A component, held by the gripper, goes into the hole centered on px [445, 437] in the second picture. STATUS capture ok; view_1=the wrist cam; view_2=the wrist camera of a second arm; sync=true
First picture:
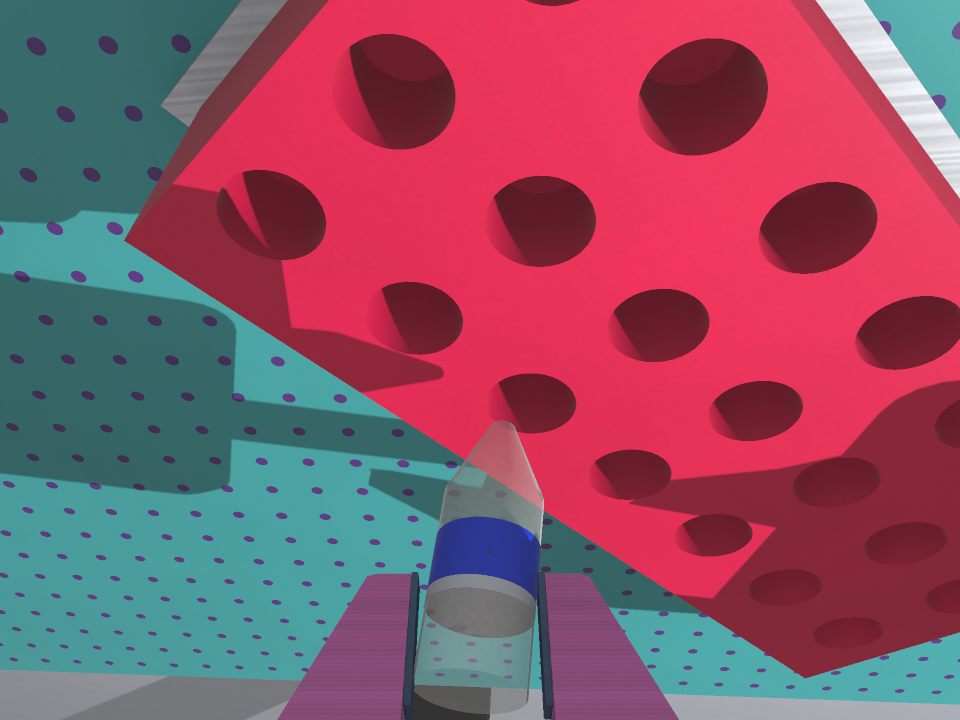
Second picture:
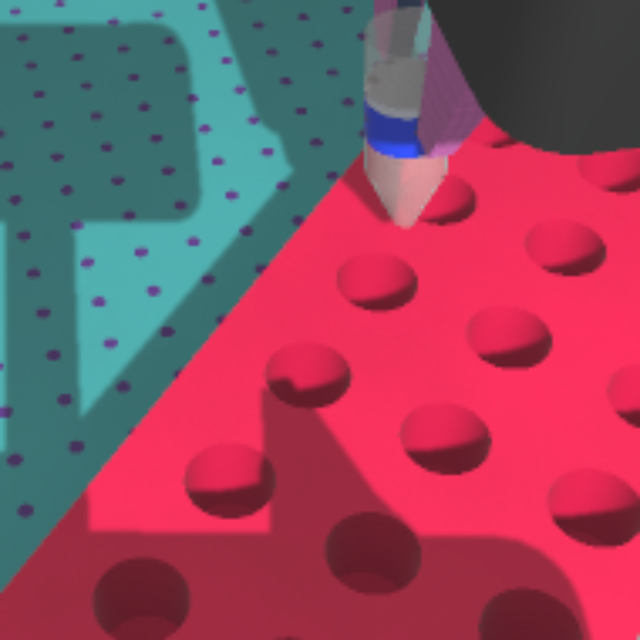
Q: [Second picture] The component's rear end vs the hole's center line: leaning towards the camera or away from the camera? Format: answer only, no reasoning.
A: Away

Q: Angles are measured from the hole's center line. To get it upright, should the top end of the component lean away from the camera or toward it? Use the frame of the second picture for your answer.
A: toward

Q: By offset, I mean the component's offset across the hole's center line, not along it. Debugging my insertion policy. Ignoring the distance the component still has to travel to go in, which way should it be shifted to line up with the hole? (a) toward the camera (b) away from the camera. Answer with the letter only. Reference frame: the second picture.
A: a

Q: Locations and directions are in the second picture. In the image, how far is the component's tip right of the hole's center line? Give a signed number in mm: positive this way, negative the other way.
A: -14
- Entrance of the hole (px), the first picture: (755, 412)
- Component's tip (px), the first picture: (503, 427)
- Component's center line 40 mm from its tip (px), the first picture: (472, 669)
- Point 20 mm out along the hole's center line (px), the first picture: (777, 507)
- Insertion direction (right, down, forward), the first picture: [0.06, -0.71, 0.70]
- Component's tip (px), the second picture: (404, 220)
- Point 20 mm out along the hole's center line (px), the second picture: (459, 365)
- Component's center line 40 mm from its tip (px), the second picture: (409, 46)
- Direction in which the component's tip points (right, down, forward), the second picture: [0.10, 0.71, 0.70]
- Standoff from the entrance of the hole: 11 mm
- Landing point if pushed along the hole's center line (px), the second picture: (398, 259)
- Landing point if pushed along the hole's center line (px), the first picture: (505, 380)

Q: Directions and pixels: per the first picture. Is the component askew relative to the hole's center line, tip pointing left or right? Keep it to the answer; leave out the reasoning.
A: Right
